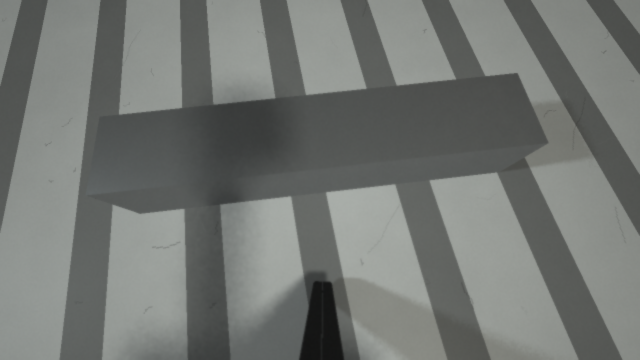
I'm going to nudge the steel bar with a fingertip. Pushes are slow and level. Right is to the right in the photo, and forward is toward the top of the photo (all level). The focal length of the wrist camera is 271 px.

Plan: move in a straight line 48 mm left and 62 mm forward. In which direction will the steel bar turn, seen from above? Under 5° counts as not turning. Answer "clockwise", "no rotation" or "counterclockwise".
clockwise

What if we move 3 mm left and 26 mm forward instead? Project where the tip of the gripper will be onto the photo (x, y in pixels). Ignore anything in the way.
(316, 223)

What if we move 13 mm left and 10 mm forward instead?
(292, 261)

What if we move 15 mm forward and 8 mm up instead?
(322, 249)
